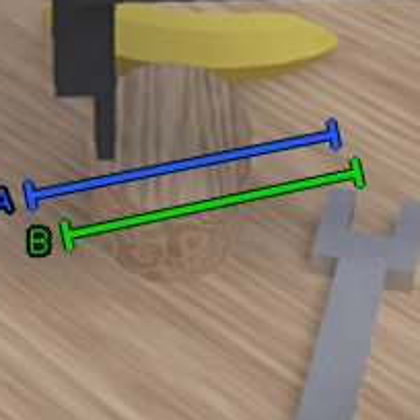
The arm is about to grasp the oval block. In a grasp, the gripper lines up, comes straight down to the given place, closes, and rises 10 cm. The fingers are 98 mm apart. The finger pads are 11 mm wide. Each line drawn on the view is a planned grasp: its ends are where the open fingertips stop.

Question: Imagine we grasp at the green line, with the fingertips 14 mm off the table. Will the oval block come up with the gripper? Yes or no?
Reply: Yes
